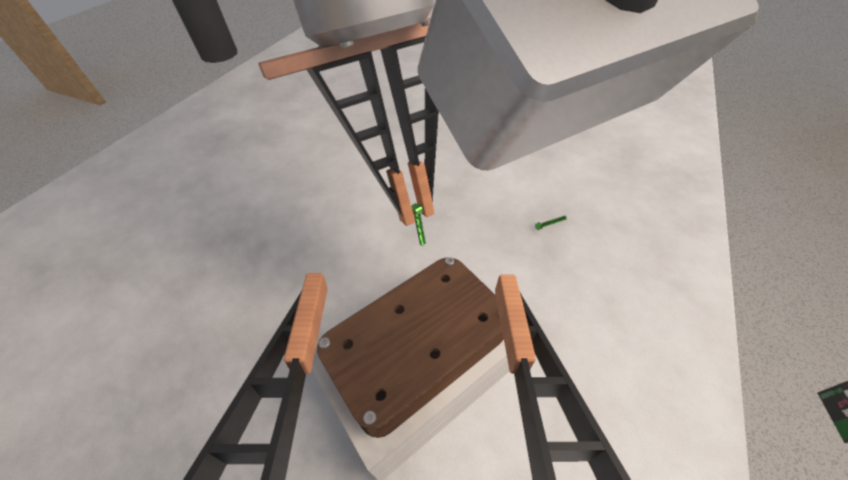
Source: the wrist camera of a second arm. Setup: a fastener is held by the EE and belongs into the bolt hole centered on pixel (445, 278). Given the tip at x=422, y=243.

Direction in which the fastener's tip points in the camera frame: [0.14, 0.74, 0.66]
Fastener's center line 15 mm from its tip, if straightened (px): x=421, y=226
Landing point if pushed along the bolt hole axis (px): x=422, y=245
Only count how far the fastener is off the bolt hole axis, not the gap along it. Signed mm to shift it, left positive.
-12.1 mm
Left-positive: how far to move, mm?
-12.1 mm
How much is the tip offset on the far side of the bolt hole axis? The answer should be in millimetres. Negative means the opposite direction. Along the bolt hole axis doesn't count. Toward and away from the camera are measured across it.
24.0
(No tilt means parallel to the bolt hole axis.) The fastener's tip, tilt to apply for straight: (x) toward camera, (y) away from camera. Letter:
y
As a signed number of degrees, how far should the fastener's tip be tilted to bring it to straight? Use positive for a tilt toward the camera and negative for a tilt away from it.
-9°
